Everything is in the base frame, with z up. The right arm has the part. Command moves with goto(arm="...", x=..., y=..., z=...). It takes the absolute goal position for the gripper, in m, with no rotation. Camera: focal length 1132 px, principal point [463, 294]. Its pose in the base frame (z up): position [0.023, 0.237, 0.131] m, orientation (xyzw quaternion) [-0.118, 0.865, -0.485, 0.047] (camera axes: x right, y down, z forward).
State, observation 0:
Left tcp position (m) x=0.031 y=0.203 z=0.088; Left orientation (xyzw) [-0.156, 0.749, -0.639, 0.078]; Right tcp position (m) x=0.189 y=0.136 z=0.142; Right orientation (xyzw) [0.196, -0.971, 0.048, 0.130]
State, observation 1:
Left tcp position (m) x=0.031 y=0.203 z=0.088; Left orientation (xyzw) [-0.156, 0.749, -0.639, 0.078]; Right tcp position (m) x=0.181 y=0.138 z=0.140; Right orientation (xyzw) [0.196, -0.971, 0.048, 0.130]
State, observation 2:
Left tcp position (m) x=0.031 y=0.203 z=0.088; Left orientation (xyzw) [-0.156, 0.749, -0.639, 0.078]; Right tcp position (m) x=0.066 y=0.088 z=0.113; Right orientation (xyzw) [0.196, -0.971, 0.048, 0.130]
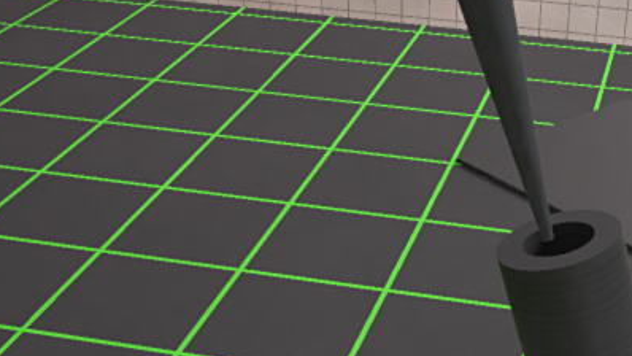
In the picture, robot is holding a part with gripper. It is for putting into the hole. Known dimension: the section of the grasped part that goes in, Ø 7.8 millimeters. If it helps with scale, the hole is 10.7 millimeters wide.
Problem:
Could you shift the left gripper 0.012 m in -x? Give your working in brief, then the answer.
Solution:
Now at x=0.031 y=0.203 z=0.088
Move by x=-0.012 y=0.000 z=0.000
x: 0.031 - 0.012 = 0.019
y: 0.203 + 0.000 = 0.203
z: 0.088 + 0.000 = 0.088
=> goto(arm="left", x=0.019, y=0.203, z=0.088)
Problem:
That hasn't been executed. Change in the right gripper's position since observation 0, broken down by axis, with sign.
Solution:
x=-0.123 y=-0.048 z=-0.029
